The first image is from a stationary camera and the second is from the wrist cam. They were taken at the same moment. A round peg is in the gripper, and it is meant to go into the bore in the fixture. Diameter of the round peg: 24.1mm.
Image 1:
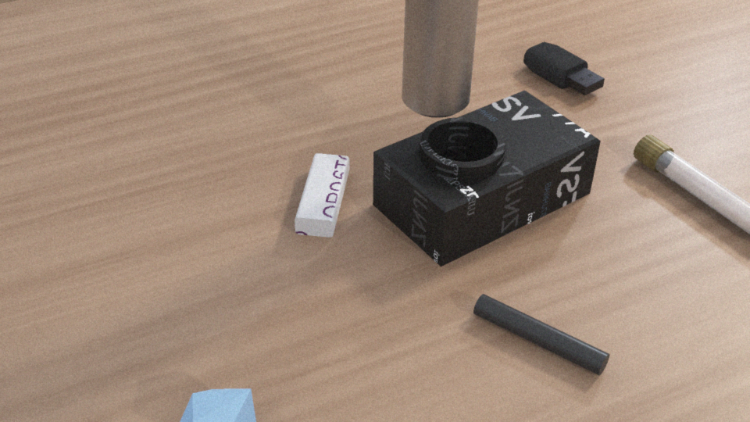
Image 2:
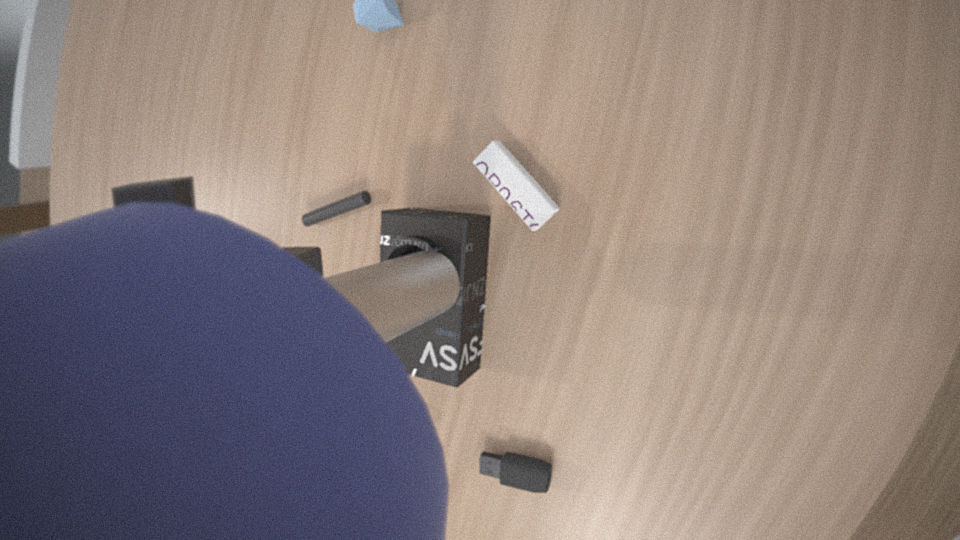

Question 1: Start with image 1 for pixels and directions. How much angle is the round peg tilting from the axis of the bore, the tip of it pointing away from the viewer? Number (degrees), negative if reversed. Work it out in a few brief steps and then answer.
If it were straight, the round peg would be seen about 57° from end-on
It's seen about 57° from end-on
Its back end leans 57 - 57 = 0°
So: 0

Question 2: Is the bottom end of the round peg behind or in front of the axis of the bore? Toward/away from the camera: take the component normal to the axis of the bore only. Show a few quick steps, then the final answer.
Image 1: tip at (435, 101), bore at (462, 140)
Image 2: tip at (433, 281), bore at (410, 273)
Let g be the gap along the axis, d the offset away from image 1's camera, and s the offset to the right in image 1
s ≈ -10.6 mm
In image 1 it looks 13.0 mm out along the axis: 0.82 g + 0.58 d + 0.01 s = 13.0
In image 2 it looks 5.5 mm across the axis (down is positive): 0.9 d + 0.43 s = 5.5
Solving: g = 8.1 mm, d = 11.2 mm
So: behind
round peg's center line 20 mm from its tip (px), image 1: (438, 52)
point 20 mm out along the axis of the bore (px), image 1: (467, 92)
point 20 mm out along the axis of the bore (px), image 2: (381, 283)
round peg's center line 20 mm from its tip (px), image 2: (404, 292)
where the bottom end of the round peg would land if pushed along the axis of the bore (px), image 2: (443, 277)
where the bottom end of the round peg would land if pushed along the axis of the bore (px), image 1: (434, 121)
